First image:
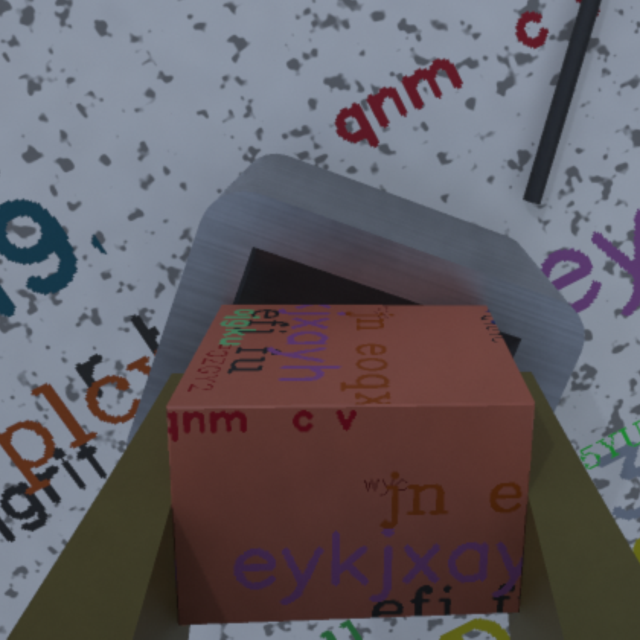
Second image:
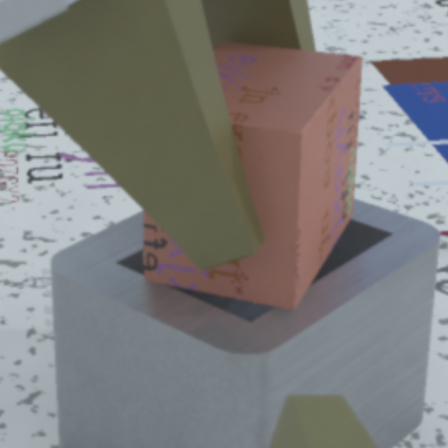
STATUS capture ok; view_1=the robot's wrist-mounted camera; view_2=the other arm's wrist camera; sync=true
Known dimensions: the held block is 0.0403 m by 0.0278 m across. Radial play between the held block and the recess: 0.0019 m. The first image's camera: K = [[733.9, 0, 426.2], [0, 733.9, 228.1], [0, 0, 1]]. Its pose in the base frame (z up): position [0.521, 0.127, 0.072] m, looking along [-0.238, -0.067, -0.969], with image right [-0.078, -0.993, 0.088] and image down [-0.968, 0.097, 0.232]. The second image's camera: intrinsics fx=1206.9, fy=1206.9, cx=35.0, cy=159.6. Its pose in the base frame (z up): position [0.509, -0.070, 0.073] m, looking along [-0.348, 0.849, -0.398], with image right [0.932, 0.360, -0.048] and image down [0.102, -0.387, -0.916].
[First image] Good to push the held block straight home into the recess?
No. Roll the held block 19° clockwise, as seen from its rear end. Then guide it straight in.
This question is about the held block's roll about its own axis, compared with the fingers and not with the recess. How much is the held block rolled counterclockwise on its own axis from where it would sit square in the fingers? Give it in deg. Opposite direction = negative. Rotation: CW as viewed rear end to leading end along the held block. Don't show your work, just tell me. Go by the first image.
0
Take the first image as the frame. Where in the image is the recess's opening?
(356,384)
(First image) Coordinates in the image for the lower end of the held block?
(355,388)
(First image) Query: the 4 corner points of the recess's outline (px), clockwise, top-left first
(252,246), (521,338), (448,506), (188,429)
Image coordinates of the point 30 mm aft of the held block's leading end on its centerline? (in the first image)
(353,500)
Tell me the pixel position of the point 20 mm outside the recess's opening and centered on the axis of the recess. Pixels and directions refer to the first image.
(355,450)
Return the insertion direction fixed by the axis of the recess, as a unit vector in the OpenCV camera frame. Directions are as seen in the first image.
[-0.09, -0.23, 0.97]
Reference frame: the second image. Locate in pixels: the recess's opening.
(256,248)
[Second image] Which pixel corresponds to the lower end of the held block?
(253,246)
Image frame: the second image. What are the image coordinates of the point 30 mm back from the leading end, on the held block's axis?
(257,98)
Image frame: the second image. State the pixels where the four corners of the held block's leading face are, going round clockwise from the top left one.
(219,193), (353,214), (294,311), (144,280)
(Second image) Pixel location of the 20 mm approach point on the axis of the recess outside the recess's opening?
(258,151)
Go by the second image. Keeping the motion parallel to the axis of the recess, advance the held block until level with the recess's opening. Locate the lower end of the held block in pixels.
(253,247)
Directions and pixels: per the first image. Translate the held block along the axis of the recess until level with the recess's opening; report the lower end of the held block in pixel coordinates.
(355,387)
